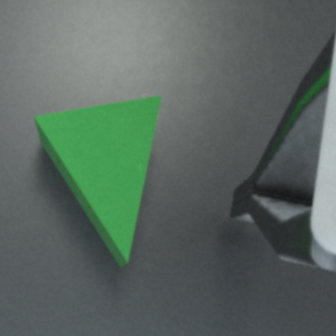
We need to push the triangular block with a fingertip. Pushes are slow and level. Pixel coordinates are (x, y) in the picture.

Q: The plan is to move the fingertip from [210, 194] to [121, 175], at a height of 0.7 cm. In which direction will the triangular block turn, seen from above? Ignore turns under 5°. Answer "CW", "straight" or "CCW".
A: straight
